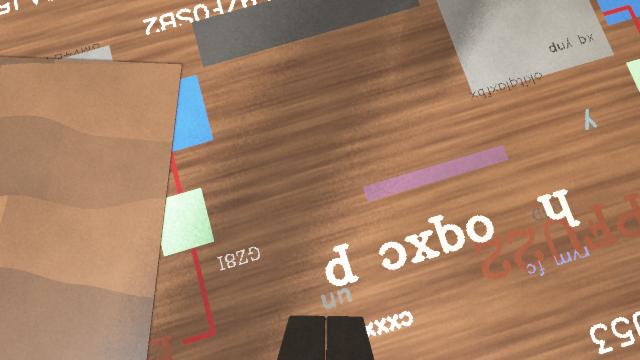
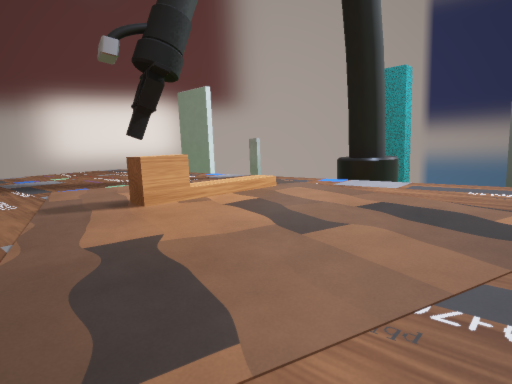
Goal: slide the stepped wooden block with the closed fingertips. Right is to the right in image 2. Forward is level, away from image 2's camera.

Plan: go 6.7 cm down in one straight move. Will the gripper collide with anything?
Yes.
